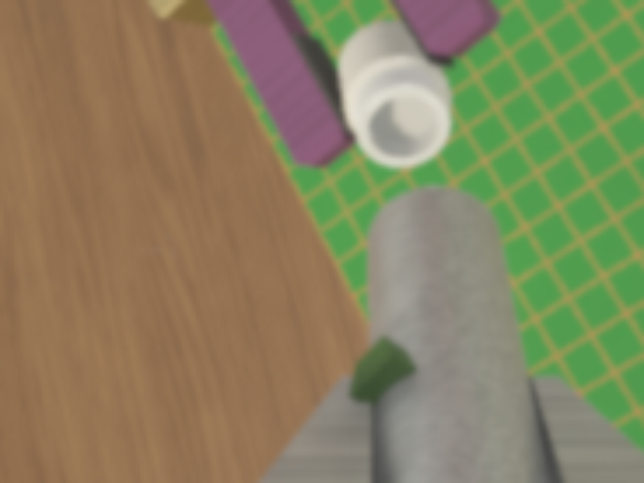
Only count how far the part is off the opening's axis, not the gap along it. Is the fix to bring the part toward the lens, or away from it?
Away from the lens, 3.7 mm.
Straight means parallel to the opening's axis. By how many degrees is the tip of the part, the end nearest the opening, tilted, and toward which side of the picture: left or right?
5° to the right
